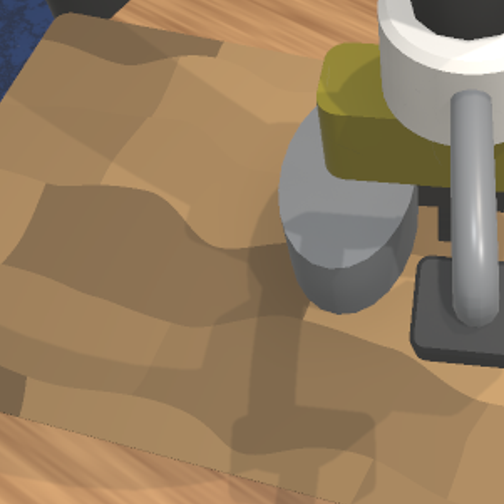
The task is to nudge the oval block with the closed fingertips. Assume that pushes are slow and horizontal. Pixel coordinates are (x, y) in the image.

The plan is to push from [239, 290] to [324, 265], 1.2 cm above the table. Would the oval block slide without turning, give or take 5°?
No.
